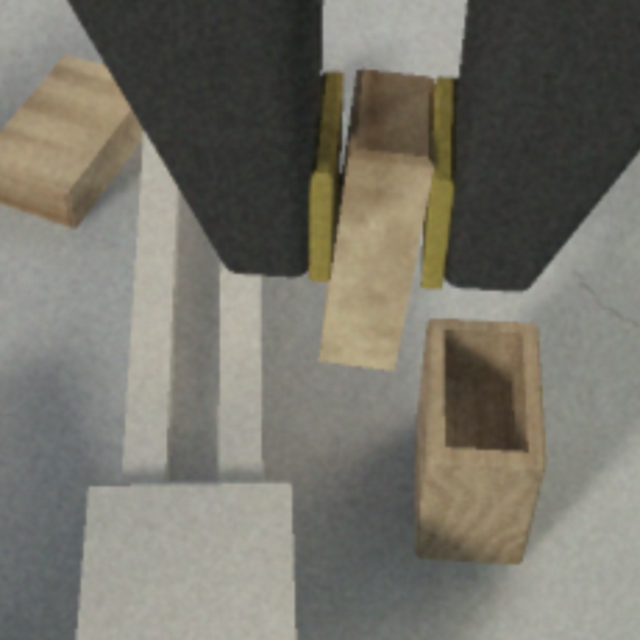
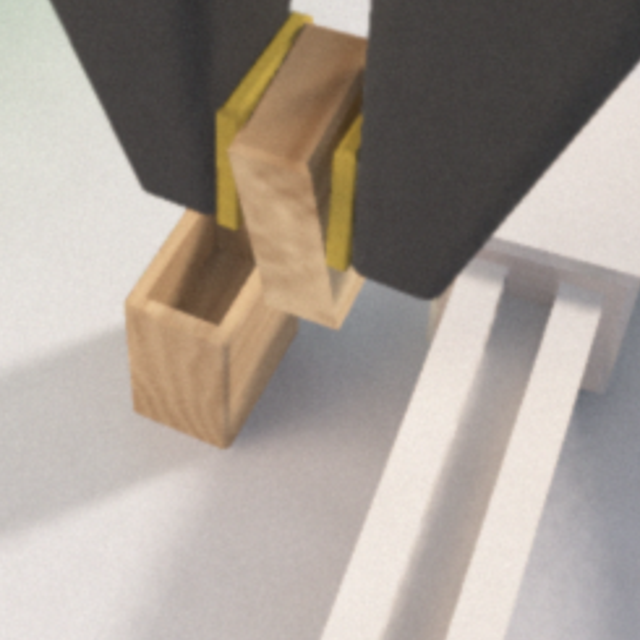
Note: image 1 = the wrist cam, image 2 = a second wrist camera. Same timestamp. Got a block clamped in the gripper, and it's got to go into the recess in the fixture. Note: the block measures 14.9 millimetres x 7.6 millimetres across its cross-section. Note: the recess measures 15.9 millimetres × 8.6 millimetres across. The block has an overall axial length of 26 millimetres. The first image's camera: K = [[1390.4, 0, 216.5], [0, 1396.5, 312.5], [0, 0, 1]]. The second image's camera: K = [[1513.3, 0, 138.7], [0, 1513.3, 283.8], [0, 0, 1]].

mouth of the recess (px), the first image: (484, 388)
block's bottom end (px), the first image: (359, 321)
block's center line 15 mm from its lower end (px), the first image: (378, 206)
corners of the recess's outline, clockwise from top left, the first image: (443, 329), (522, 332), (528, 452), (444, 447)
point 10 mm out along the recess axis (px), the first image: (494, 329)
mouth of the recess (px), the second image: (215, 258)
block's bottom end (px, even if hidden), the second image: (335, 259)
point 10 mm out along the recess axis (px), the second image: (214, 194)
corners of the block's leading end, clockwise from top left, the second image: (335, 196), (394, 215), (335, 326), (275, 305)
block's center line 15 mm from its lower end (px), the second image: (320, 168)
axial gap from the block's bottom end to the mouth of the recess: 8.5 mm
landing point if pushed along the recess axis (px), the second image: (331, 313)
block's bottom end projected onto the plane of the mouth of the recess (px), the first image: (356, 371)

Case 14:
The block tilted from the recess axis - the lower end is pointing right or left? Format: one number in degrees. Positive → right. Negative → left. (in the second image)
8

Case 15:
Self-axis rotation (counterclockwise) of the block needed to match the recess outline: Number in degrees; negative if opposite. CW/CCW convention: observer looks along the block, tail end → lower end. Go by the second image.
1

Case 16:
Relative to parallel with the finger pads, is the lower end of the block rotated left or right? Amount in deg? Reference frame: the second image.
5 degrees right

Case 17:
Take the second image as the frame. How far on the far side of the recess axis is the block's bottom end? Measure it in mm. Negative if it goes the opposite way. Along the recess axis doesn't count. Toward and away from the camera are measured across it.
-6.8

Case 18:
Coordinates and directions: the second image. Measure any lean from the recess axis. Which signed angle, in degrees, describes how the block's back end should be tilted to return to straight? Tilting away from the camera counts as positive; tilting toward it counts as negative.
+7°

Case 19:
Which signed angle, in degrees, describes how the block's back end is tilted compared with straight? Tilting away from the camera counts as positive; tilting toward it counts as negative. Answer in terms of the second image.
-7°
